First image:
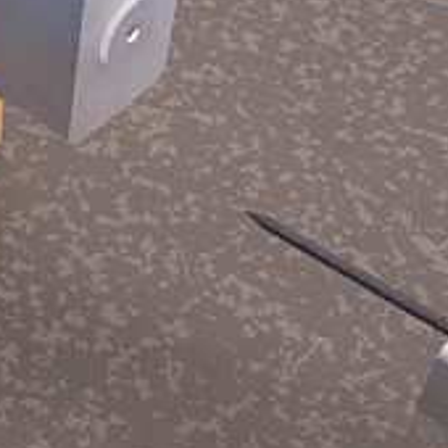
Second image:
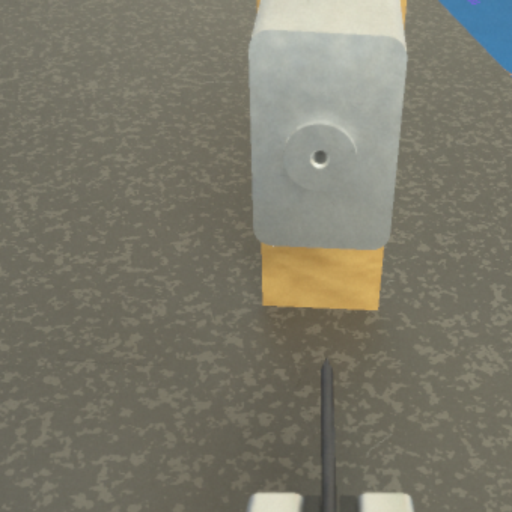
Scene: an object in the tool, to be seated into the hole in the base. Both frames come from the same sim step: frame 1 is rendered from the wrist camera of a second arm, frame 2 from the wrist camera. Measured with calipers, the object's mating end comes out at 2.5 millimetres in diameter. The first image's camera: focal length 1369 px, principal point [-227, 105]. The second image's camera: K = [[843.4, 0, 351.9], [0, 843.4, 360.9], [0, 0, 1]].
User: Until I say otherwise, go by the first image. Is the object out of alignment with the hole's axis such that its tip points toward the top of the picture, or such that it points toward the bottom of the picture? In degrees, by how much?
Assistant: 1° down
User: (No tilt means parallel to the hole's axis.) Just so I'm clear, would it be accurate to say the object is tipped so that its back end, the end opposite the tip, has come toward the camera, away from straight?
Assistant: No
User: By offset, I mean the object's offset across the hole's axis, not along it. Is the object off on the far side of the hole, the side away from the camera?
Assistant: Yes
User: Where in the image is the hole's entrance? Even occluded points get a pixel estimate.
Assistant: [133, 32]
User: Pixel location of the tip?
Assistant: [246, 210]
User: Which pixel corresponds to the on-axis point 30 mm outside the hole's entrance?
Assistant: [278, 113]
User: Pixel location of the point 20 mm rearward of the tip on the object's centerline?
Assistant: [345, 268]
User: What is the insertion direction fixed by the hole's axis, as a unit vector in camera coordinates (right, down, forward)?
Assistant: [-0.66, -0.48, 0.57]
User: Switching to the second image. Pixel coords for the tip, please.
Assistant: [326, 358]
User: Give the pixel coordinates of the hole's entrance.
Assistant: [319, 158]
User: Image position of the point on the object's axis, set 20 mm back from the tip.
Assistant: [327, 431]
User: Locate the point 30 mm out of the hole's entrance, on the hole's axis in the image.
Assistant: [314, 241]
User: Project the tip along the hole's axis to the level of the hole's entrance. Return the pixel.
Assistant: [329, 278]
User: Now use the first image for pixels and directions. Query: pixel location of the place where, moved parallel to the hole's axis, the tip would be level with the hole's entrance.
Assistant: [125, 137]
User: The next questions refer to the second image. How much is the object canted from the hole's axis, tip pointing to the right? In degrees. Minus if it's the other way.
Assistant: -2
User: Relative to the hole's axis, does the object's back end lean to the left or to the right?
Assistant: Right
